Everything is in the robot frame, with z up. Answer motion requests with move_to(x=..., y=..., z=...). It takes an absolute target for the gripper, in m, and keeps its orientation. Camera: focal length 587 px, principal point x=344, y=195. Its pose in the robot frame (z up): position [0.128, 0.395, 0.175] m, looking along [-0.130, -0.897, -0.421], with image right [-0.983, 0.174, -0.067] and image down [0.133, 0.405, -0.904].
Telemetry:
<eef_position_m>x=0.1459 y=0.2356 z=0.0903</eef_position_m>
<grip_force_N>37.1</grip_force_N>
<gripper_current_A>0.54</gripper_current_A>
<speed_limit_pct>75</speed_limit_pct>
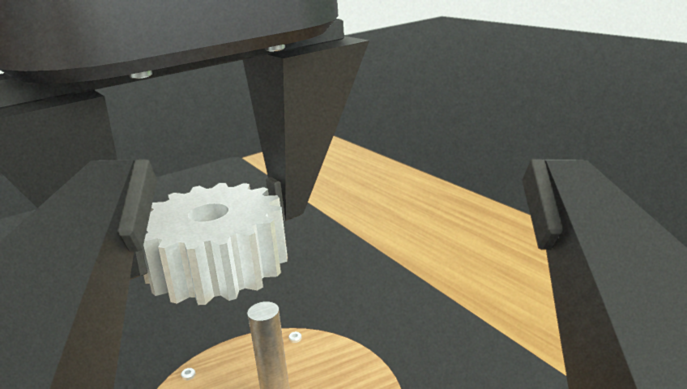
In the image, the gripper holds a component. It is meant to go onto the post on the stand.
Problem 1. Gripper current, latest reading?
0.54 A
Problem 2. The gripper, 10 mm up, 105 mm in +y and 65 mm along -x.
move_to(x=0.0809, y=0.3406, z=0.1003)
